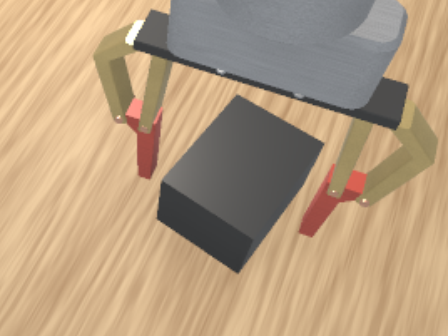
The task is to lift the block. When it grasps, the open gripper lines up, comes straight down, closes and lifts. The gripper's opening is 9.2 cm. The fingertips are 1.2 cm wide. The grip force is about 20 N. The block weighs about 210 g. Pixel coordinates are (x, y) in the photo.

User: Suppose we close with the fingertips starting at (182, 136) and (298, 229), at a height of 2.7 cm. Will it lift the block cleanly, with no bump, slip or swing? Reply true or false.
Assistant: true
